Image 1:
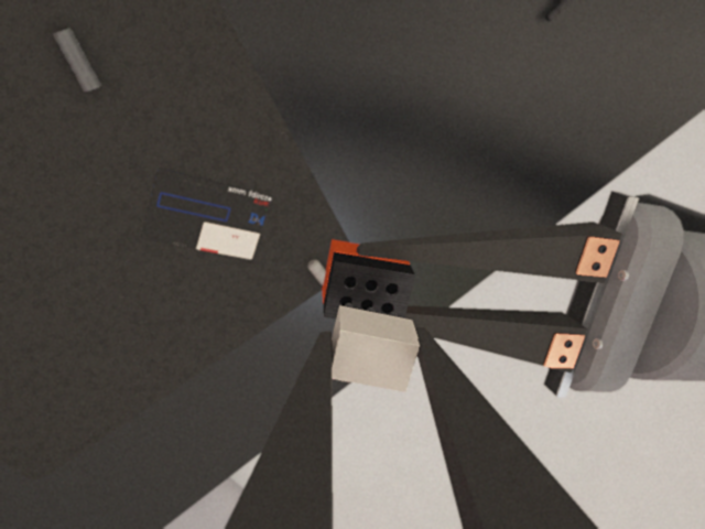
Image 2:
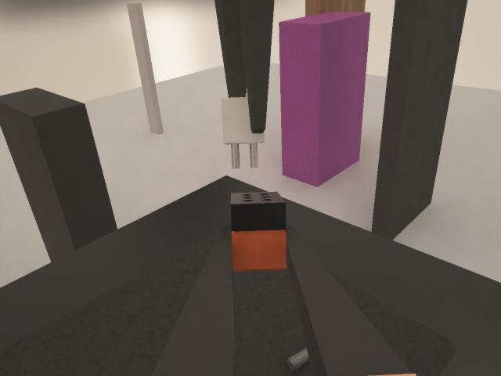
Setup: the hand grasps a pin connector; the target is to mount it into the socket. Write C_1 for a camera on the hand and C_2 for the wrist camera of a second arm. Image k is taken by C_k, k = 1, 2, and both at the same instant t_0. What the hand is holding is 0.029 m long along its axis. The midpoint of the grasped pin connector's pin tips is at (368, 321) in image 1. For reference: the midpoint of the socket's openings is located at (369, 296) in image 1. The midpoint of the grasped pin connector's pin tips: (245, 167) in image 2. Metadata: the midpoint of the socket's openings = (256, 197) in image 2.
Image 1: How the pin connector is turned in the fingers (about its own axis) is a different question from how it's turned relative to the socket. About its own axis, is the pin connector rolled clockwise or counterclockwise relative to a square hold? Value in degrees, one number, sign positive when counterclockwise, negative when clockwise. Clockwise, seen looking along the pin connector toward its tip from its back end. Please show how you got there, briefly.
Across its tip, its midline runs from (343, 316) to (392, 326)
Square in the fingers, that would run from (342, 322) to (393, 320)
So it's rolled about 15° clockwise
Final answer: -15

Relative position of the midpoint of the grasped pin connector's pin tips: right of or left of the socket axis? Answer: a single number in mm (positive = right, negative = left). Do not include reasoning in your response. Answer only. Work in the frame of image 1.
-2.7

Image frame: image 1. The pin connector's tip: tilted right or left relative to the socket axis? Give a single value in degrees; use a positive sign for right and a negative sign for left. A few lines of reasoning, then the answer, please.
Tip at (368, 321)
20 mm back along its center line: (372, 348)
If it were straight, that would be at (374, 347)
The difference has a component of 2.5 px left
At about 3.09 px/mm, that's 2.5 / 3.09 = 0.8 mm
Its back end leans asin(0.8 / 20) = 2° that way, so its tip points right
Final answer: 2

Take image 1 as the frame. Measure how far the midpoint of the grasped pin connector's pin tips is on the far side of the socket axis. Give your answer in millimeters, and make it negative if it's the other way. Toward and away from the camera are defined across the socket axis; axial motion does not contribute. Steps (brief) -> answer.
Image 1: tip at (368, 321), socket at (369, 296)
Image 2: tip at (245, 167), socket at (256, 197)
Let g be the gap along the axis, d the offset away from image 1's camera, and s the offset to the right in image 1
s ≈ -2.7 mm
In image 1 it looks 8.7 mm out along the axis: 0.39 g + 0.92 d + 0.01 s = 8.7
In image 2 it looks 13.5 mm out along the axis: 0.99 g - 0.08 d - 0.14 s = 13.5
Solving: g = 13.6 mm, d = 3.7 mm
Final answer: 3.7
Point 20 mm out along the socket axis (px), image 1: (375, 318)
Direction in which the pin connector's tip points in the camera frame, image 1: [-0.02, -0.34, 0.94]
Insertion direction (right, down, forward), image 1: [-0.06, -0.34, 0.94]
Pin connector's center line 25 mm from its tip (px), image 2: (242, 110)
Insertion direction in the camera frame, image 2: [0.03, 0.99, 0.15]
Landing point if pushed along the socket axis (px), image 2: (245, 197)
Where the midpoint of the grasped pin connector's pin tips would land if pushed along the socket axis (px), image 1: (364, 306)

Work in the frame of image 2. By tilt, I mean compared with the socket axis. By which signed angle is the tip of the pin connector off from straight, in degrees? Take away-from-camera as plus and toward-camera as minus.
-2°

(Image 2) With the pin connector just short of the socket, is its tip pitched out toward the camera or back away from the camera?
Out toward the camera
